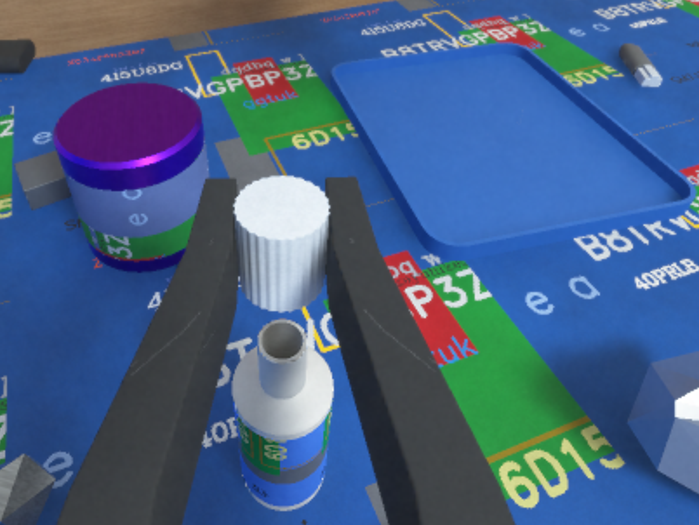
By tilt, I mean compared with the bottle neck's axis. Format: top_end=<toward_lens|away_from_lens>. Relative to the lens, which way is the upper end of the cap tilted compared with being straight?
top_end=away_from_lens

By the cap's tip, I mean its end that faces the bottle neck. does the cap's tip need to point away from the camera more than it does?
yes
